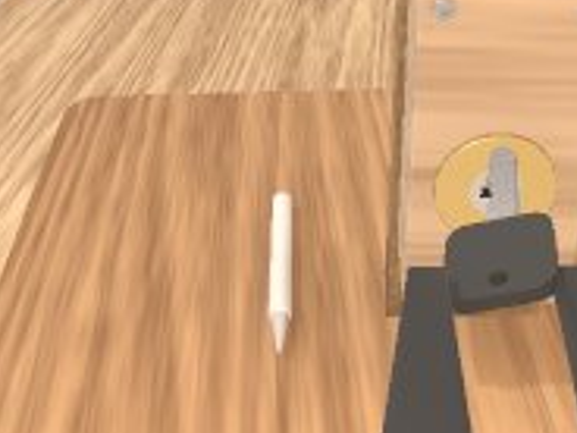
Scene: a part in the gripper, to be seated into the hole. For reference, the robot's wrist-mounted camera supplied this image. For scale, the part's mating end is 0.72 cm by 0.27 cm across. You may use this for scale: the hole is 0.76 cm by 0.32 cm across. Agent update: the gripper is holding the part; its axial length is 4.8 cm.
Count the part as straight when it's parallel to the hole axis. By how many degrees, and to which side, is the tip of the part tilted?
9° to the right

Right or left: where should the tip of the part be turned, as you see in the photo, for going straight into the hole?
left

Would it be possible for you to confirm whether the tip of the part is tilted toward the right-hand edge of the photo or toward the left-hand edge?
It is tilted toward the right-hand edge.

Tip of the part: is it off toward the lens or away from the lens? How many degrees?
Toward the lens, 3°

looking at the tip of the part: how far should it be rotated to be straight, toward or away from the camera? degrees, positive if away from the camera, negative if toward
+3°

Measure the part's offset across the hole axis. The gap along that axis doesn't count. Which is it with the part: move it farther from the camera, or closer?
Move it farther from the camera, 14 mm.

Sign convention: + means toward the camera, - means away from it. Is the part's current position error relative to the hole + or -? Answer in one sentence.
The error is +.

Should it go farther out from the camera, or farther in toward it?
Farther out from the camera, 14 mm.

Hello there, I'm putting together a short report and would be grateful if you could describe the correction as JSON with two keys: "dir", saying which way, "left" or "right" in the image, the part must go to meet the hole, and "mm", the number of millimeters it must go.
{"dir": "left", "mm": 3}
